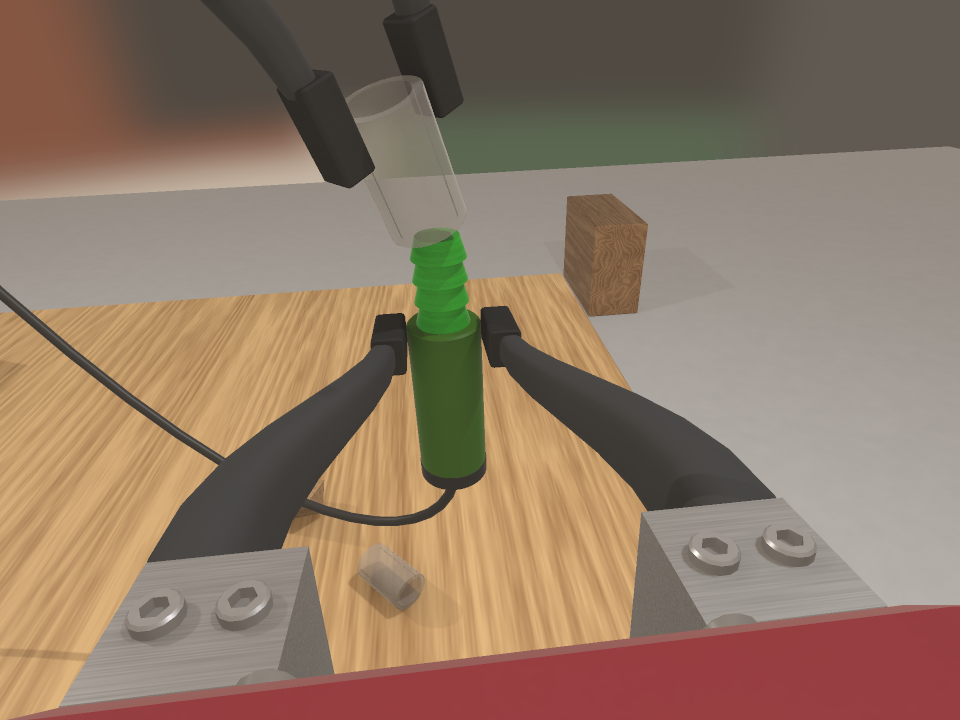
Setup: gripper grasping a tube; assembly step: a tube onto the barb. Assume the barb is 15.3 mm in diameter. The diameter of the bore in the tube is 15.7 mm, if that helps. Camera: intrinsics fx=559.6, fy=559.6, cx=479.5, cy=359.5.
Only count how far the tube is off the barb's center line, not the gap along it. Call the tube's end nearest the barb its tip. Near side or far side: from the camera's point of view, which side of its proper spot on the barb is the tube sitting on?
Near side

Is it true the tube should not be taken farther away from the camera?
No

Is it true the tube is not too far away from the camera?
Yes

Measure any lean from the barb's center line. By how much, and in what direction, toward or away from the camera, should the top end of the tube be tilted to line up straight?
15° away from the camera

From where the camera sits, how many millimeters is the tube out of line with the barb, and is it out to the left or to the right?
1.9 mm, to the left

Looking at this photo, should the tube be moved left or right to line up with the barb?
It should be moved right.

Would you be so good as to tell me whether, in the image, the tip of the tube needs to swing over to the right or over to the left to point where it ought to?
It needs to swing 15° over to the left.

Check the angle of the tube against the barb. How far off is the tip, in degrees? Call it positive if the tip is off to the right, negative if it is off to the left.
+15°

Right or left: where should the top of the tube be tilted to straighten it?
right
